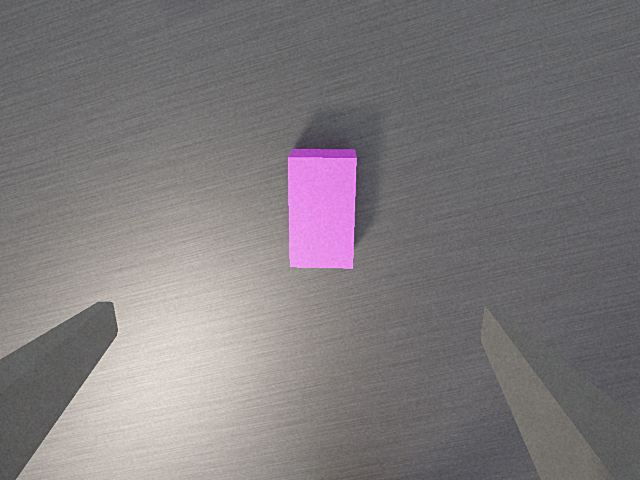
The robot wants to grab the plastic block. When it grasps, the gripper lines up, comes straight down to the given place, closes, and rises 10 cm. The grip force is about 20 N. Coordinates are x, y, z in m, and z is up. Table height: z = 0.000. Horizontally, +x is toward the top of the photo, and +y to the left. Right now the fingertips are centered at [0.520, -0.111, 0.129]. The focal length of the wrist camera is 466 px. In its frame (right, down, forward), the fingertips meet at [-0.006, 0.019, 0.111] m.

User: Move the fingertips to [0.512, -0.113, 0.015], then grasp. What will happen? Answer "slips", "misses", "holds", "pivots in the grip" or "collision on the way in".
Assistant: holds

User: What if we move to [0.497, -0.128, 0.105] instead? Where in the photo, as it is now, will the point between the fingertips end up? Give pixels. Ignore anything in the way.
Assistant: [359, 346]

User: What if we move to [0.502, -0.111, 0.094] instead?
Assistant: [306, 312]
